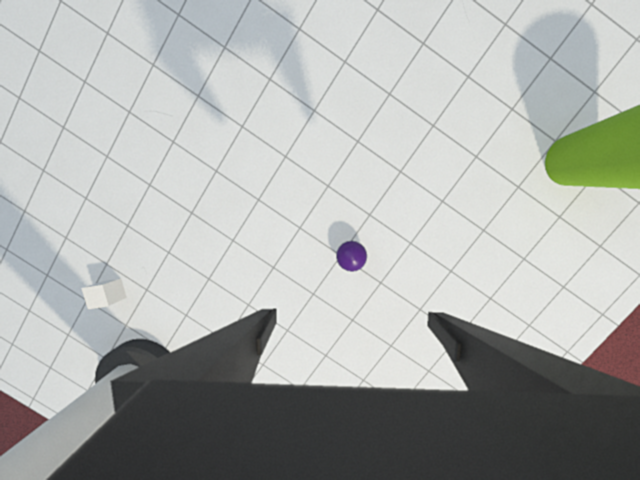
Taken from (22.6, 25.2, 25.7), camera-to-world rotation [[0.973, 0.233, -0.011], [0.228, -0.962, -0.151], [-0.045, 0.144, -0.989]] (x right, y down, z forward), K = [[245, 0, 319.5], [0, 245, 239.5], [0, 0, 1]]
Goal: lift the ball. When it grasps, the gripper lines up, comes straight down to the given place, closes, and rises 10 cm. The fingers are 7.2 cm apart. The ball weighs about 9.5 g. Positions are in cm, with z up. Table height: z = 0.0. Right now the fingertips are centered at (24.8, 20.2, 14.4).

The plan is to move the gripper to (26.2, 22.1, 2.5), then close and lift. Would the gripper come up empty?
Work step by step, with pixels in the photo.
Open fingertips: (322, 244) and (398, 245)
Their height above the table: 2.5 cm
Way in: clear.
The fingers overlap it by 0.4 cm from their tips.
They only catch its edge, so the first finger pushes it aside.
Answer: Yes.
